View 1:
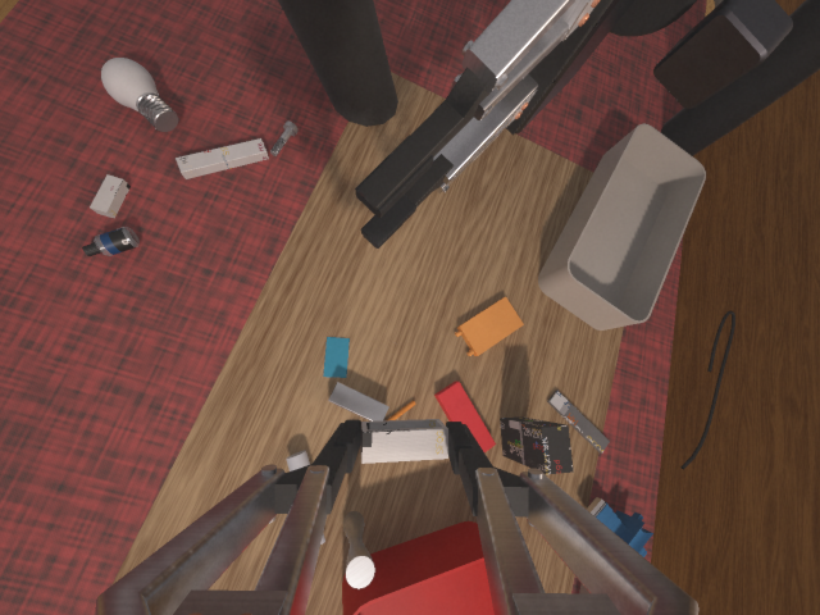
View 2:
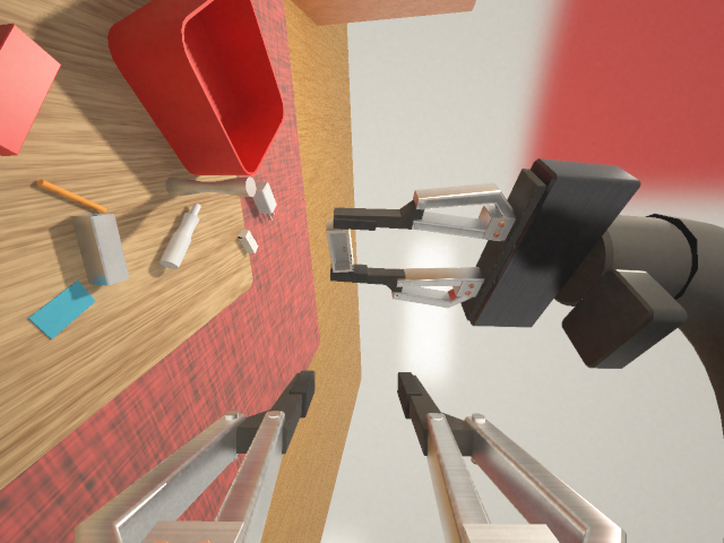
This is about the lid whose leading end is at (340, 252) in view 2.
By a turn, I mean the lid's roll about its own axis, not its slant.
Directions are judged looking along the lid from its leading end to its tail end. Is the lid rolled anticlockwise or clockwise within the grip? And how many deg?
10° anticlockwise

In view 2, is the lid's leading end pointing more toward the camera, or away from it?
Toward
